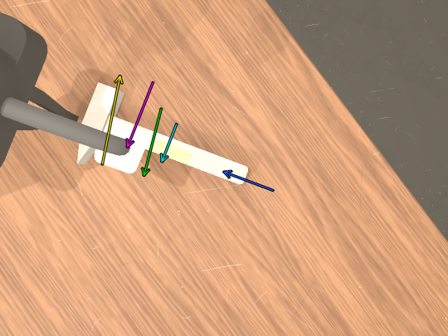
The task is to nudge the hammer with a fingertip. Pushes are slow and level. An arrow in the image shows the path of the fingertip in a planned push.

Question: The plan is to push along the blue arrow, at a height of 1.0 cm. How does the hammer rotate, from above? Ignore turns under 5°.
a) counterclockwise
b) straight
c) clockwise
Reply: b
